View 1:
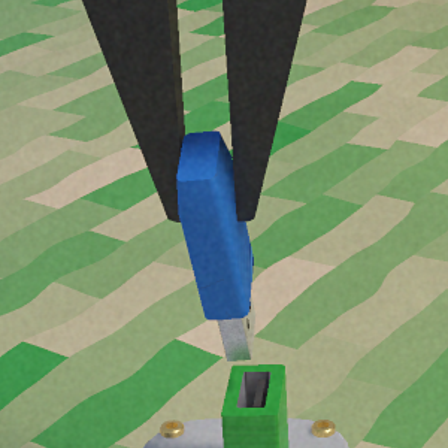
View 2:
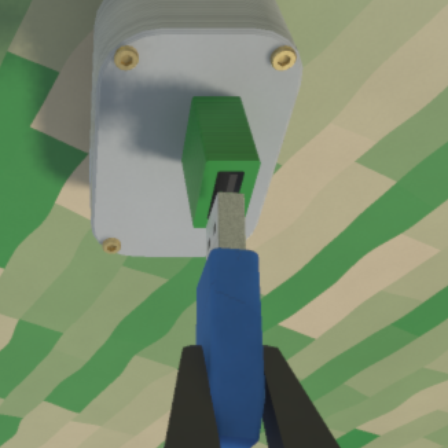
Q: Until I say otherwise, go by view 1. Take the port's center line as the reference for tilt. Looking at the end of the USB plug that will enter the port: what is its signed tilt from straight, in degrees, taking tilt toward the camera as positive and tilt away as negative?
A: -14°
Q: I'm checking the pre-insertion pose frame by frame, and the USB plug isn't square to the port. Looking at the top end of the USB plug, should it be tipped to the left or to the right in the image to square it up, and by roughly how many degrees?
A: To the right, about 7°
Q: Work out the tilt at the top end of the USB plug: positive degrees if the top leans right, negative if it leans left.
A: -7°
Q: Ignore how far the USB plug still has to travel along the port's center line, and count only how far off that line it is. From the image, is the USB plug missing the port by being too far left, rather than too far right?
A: Yes
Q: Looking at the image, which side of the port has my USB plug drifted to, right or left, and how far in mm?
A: Left, 1.7 mm
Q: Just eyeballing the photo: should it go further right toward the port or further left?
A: It should go further right.
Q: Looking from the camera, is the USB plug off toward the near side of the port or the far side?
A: Far side
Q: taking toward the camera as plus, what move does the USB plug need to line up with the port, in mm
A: +4.4 mm
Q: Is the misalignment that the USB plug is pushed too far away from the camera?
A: Yes
